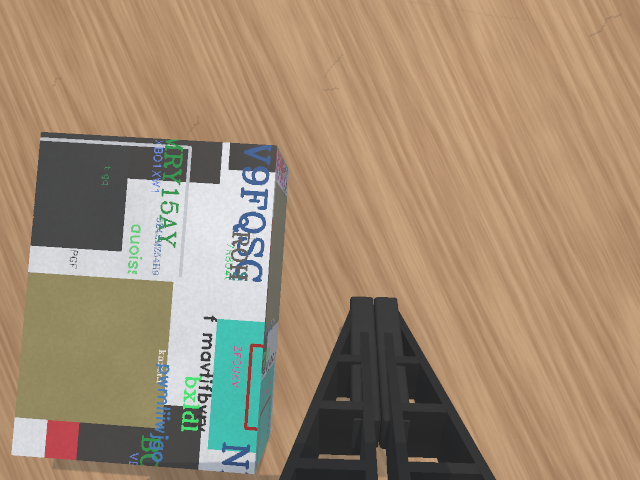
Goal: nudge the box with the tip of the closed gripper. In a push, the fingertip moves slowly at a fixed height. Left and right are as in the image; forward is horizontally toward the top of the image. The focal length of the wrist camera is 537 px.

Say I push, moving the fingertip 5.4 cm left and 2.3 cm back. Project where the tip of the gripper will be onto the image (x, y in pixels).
(164, 400)

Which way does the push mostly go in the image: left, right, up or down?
left

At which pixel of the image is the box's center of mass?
(166, 295)

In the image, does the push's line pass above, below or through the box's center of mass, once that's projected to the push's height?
Below it

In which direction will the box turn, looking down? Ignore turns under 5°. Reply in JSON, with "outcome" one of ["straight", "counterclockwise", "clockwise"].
{"outcome": "clockwise"}
